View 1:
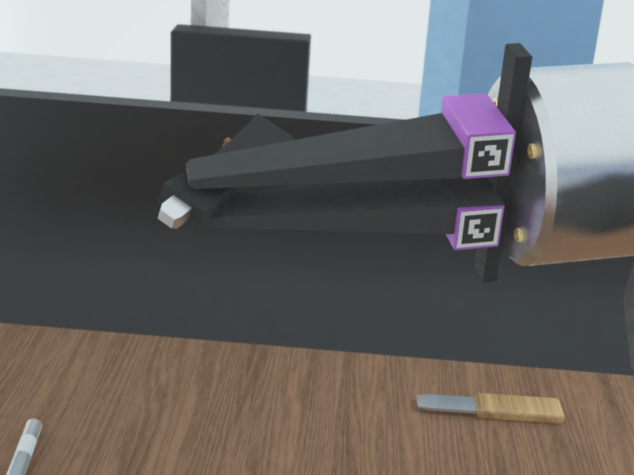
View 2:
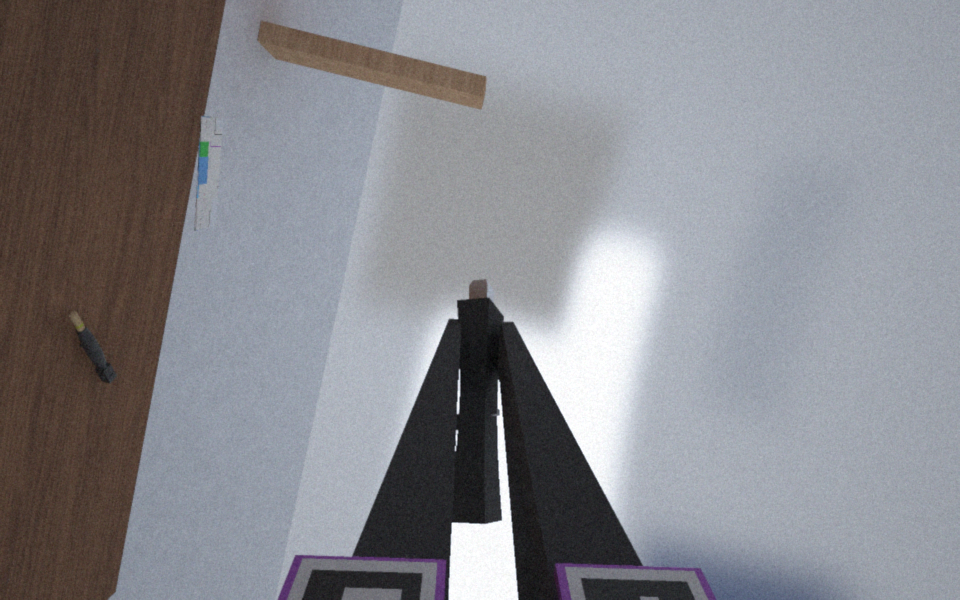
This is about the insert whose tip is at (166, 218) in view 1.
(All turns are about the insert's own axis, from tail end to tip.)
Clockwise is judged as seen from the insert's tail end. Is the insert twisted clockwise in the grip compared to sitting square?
No
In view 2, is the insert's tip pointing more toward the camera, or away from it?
Away
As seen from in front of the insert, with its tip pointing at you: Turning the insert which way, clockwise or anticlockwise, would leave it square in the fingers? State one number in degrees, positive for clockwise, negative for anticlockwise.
-20
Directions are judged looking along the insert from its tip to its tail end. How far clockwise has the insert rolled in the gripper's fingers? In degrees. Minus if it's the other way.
20
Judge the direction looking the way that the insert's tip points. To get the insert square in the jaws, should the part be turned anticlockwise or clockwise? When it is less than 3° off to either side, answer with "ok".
Clockwise
